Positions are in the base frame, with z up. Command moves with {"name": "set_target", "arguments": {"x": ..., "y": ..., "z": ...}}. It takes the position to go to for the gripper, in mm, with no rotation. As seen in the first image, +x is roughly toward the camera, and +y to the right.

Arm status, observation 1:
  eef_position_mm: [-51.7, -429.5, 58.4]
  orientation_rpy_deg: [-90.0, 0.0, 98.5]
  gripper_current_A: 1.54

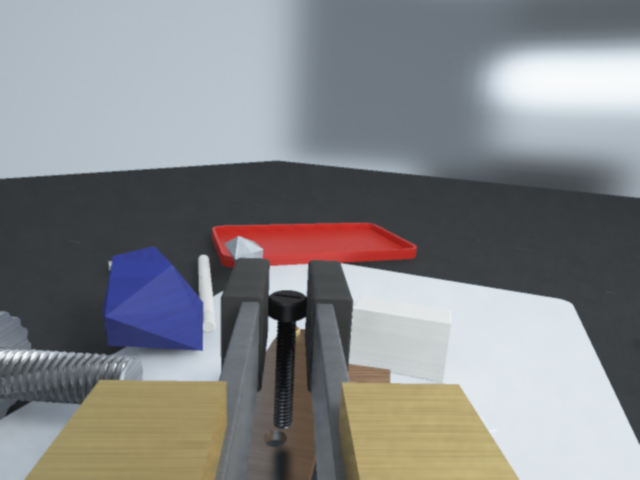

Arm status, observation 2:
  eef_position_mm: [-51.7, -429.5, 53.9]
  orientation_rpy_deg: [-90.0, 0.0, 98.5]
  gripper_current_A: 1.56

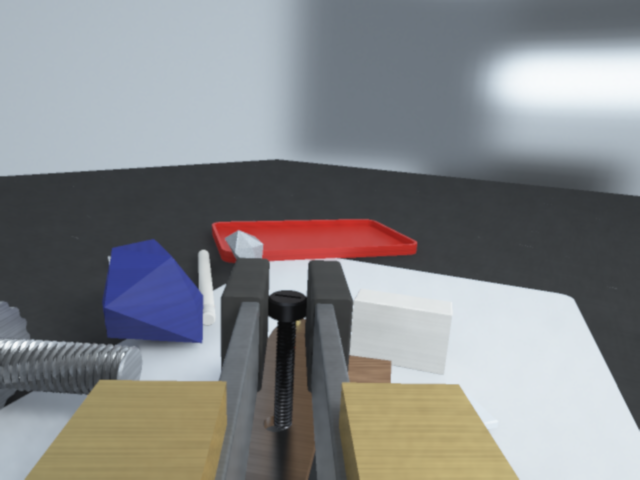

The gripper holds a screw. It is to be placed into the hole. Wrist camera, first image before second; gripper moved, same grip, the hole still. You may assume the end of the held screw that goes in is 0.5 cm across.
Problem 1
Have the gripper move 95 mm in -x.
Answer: {"name": "set_target", "arguments": {"x": -146.7, "y": -429.5, "z": 53.9}}
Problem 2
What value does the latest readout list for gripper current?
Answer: 1.56 A
